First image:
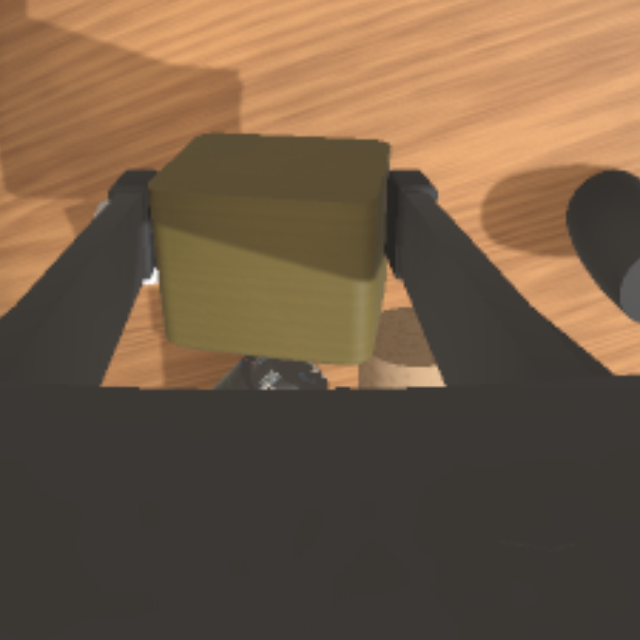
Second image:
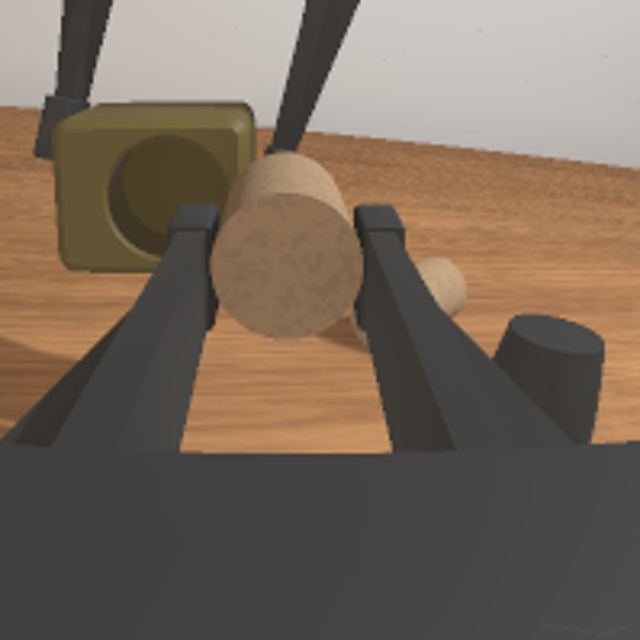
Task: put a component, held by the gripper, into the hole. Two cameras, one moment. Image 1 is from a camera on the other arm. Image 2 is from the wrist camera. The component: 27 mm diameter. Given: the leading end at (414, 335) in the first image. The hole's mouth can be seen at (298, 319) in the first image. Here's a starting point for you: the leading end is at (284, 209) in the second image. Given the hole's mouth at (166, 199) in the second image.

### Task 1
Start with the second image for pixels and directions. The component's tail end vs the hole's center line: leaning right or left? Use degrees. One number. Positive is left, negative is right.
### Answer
-1
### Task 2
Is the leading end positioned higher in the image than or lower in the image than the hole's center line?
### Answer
Lower
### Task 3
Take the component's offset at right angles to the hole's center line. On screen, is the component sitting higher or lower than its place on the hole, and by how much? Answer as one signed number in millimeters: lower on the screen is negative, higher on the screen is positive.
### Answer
-2 mm
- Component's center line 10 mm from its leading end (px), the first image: (412, 368)
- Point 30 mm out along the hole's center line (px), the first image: (300, 413)
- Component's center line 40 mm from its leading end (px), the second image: (286, 254)
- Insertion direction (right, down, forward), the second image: [-0.01, -0.25, 0.97]
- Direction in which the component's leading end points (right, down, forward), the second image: [-0.02, -0.23, 0.97]
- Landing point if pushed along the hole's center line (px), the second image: (284, 207)
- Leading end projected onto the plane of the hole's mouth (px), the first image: (415, 325)
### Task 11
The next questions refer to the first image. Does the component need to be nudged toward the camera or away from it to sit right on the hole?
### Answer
Away from it
